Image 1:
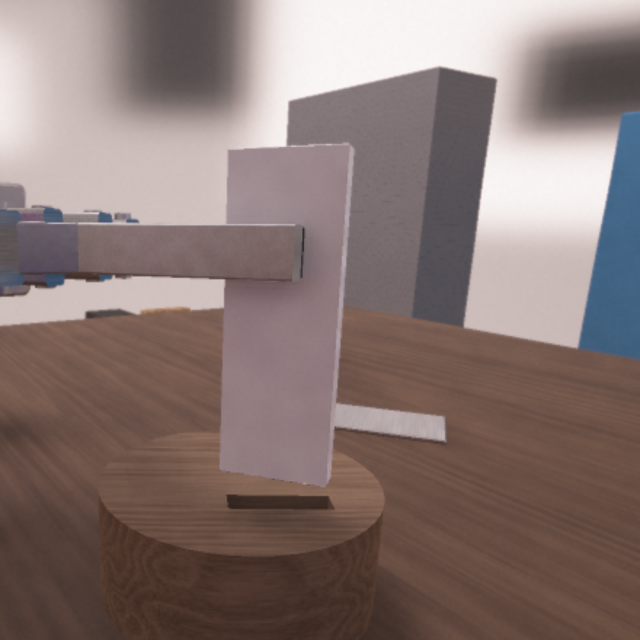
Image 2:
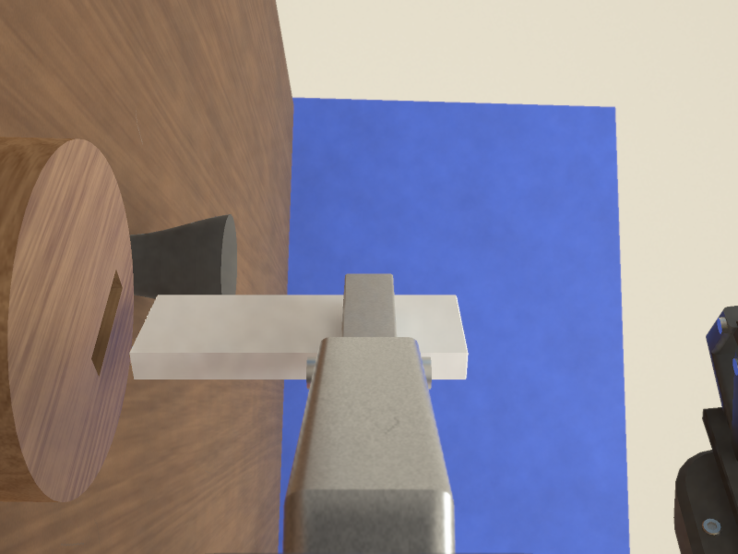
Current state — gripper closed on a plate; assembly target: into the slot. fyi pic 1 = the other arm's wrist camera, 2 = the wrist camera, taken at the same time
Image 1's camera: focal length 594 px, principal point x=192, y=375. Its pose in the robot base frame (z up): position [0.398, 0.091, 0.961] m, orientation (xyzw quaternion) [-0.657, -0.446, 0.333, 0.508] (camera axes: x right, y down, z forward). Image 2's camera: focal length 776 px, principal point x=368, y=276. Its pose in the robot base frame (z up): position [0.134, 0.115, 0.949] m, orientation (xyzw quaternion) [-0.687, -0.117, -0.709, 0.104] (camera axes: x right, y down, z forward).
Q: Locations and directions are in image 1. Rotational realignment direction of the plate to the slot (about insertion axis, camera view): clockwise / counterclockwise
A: counterclockwise
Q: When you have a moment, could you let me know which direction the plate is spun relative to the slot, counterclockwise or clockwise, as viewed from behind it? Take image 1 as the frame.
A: Clockwise
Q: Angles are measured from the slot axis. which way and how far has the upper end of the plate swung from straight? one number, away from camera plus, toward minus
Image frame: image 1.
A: +2°
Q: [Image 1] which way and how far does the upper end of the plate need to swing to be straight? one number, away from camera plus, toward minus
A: -2°
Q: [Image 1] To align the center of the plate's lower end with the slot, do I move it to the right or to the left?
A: right
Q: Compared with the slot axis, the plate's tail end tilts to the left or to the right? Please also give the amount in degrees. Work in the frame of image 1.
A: 0 deg
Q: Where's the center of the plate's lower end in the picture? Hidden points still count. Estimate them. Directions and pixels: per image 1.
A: x=274, y=473
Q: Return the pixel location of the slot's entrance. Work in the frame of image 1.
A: x=279, y=502
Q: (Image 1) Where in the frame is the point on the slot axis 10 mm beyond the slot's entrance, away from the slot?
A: x=282, y=460
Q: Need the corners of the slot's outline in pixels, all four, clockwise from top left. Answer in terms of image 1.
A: x=226, y=494, x=328, y=495, x=335, y=509, x=228, y=508
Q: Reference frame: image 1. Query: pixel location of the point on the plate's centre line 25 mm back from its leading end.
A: x=280, y=361
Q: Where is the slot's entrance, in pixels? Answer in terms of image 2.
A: x=107, y=321
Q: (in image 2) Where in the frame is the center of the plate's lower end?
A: x=145, y=335
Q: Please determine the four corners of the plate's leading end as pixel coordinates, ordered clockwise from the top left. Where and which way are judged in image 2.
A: x=156, y=295, x=160, y=319, x=133, y=379, x=128, y=352
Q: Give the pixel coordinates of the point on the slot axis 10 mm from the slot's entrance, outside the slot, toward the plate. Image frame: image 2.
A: x=155, y=322
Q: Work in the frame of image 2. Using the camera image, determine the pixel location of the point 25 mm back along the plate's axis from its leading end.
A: x=263, y=335
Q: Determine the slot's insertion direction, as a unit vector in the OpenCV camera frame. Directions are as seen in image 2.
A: [-1.00, -0.02, -0.03]
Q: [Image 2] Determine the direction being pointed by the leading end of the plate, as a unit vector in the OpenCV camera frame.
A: [-1.00, 0.00, 0.00]
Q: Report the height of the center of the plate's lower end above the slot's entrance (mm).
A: 7.8 mm
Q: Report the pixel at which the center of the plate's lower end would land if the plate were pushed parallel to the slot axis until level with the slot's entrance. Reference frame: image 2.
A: x=108, y=334
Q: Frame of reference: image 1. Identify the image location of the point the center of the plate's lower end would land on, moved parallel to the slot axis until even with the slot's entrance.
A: x=272, y=506
